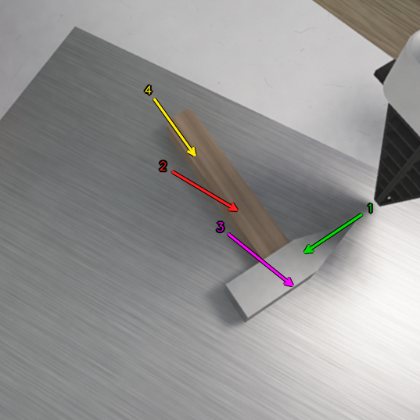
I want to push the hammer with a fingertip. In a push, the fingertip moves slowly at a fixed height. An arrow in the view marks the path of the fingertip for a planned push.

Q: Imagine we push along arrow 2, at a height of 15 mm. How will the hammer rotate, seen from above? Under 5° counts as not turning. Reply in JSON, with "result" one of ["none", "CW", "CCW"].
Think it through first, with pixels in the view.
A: The push goes from [172, 171] to [236, 209].
In the view, it goes mostly right.
The center of mass is at [278, 264].
The push's line passes above the center of mass.
Pushing right, above the center of mass, turns it clockwise.
Answer: {"result": "CW"}
